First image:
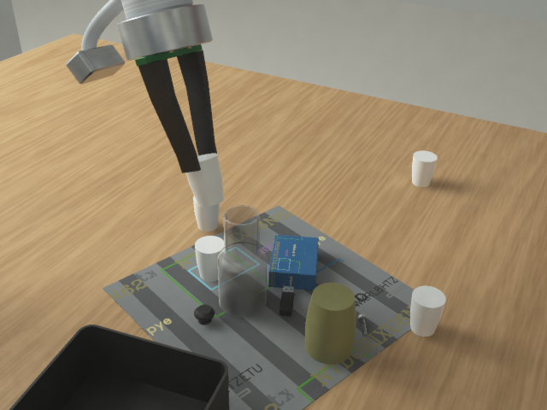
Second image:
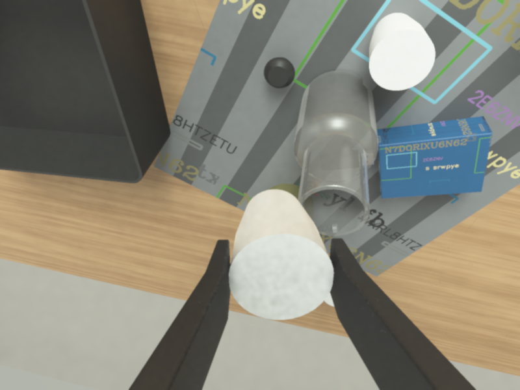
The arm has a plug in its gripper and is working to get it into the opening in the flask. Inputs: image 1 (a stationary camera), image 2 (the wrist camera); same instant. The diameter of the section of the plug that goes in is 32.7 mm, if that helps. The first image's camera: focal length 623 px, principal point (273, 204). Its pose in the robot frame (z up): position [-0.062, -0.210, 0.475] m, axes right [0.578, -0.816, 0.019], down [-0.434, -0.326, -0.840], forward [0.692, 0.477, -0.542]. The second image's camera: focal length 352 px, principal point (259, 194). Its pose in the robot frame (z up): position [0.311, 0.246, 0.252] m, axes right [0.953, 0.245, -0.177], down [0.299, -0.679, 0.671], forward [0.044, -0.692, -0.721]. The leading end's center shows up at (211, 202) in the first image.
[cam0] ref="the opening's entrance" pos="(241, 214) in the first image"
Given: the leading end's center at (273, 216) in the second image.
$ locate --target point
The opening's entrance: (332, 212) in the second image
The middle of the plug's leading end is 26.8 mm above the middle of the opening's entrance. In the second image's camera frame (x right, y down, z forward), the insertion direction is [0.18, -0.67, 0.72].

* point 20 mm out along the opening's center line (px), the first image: (241, 198)
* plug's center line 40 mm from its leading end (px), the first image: (201, 163)
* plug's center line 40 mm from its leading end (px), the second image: (280, 270)
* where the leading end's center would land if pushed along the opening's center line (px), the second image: (281, 177)
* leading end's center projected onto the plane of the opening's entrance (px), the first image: (212, 224)
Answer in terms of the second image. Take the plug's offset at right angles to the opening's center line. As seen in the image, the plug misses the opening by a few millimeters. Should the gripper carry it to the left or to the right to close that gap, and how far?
To the right, 28 mm
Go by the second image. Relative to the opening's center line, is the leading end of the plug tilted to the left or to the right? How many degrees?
left, 11°
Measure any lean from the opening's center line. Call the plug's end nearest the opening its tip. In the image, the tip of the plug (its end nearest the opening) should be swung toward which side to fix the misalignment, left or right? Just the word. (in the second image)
right
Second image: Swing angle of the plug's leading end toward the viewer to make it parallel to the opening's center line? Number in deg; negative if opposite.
+19
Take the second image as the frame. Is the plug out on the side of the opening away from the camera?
No
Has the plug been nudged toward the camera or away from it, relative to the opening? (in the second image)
Toward it
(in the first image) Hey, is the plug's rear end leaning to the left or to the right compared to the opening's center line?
left
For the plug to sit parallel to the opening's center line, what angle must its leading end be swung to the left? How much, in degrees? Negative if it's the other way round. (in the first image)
+12
